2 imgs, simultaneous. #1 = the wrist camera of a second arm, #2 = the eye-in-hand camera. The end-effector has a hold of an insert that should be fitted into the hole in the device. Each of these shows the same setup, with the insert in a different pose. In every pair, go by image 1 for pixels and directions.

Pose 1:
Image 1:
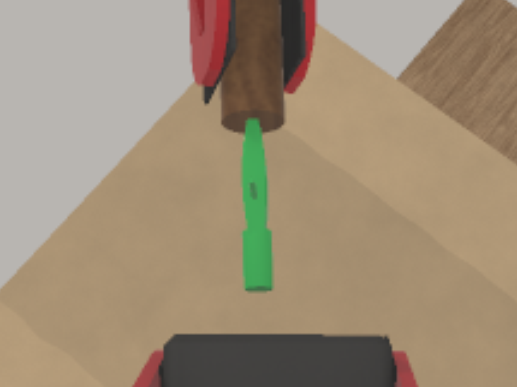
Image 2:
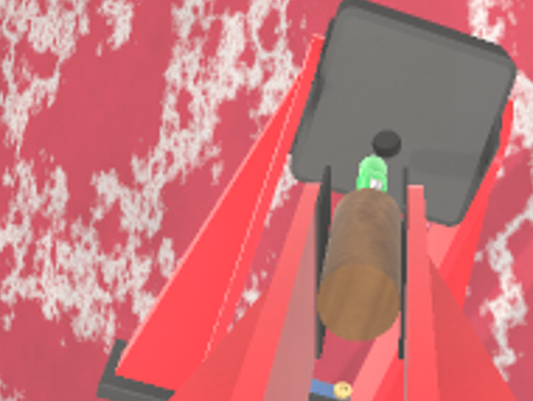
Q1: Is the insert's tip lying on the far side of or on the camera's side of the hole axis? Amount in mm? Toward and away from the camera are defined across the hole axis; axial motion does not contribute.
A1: 2.8 mm to the camera's side
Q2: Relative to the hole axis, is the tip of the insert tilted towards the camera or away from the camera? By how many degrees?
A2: 0.8 degrees away
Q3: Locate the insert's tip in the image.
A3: (258, 289)

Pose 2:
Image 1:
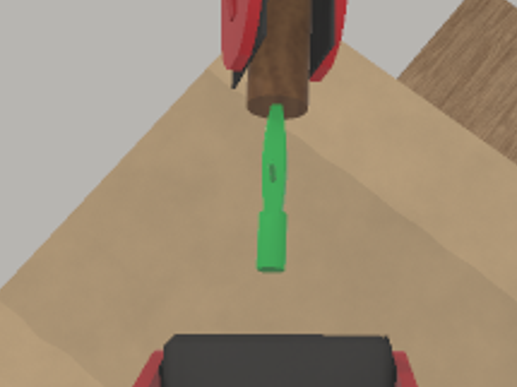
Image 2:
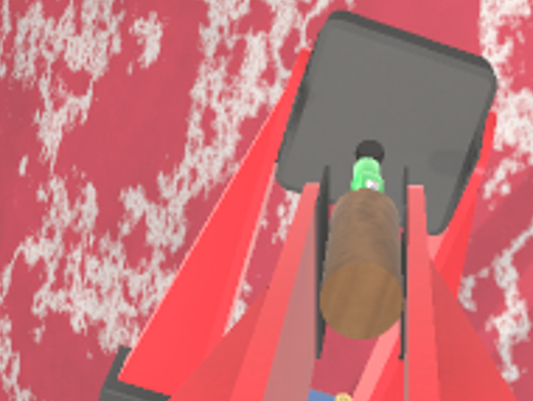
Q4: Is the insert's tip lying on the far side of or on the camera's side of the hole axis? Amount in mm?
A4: 0.1 mm to the far side
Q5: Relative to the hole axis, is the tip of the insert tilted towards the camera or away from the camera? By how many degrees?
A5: 0.5 degrees away
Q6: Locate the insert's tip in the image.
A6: (270, 270)

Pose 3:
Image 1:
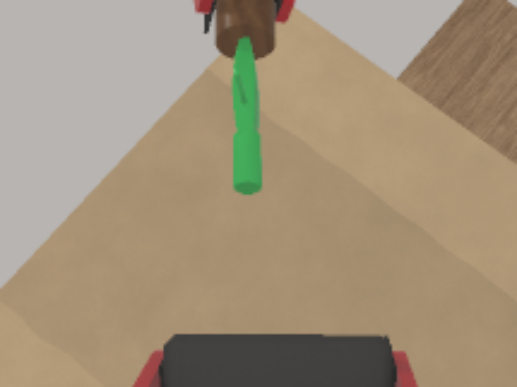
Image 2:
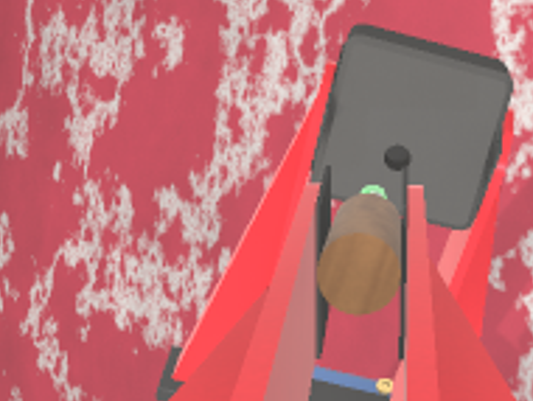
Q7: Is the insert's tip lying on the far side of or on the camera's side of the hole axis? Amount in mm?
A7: 0.7 mm to the camera's side
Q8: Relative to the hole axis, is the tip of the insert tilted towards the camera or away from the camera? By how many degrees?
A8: 8.6 degrees towards
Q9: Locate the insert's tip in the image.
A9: (247, 188)
